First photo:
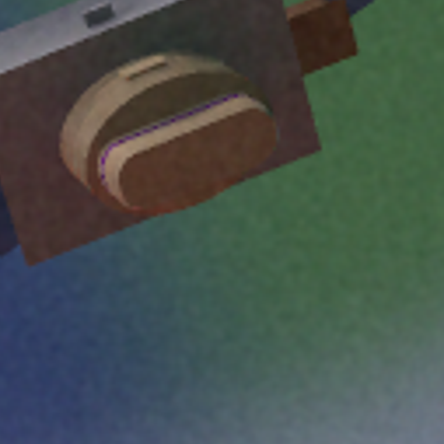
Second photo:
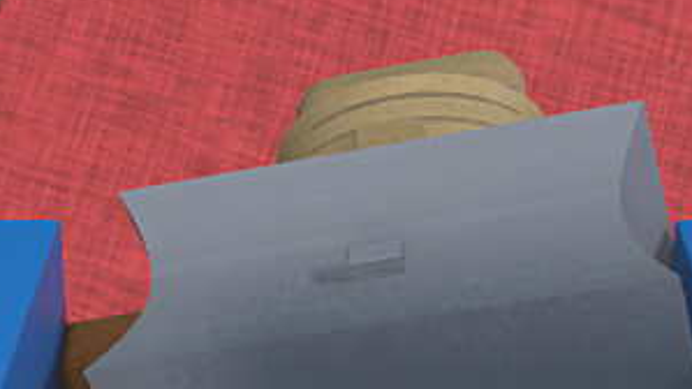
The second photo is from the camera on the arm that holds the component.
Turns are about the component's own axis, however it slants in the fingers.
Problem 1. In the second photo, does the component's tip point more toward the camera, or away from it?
Away
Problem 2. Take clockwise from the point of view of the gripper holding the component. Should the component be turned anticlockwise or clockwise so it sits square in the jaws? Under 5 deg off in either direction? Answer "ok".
Clockwise
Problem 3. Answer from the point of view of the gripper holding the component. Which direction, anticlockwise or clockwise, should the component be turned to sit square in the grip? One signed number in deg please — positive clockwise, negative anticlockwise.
+14
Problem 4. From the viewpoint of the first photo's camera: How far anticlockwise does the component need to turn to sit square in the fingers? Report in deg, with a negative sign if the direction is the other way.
+14
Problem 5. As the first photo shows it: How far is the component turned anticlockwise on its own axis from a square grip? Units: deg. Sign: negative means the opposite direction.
-14
